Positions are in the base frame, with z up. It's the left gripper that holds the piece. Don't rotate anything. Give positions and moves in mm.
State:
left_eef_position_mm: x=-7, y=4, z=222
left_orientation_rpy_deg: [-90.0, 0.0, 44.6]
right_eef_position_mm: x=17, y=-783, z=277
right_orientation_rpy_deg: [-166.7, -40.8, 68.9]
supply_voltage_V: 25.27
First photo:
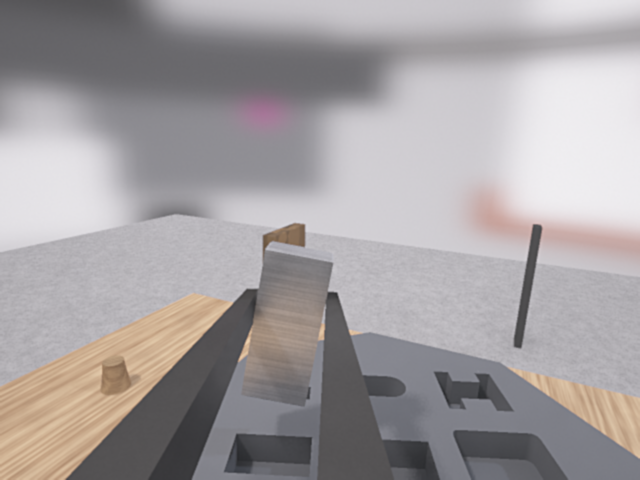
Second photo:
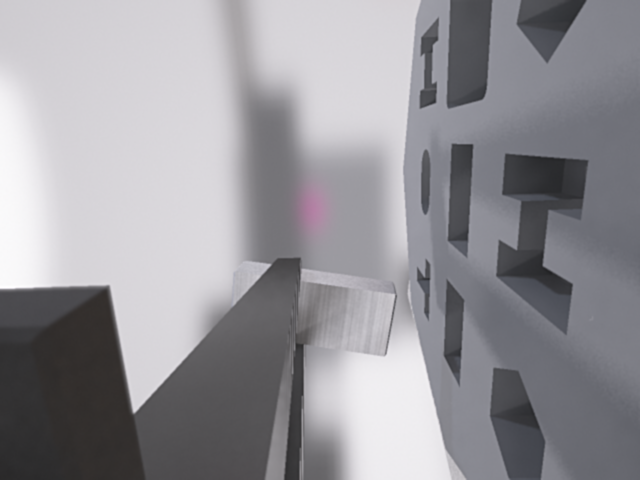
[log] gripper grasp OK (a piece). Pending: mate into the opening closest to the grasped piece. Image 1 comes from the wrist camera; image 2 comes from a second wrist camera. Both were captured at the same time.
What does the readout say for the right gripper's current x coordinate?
17 mm
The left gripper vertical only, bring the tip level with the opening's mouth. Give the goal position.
x=-7, y=4, z=202
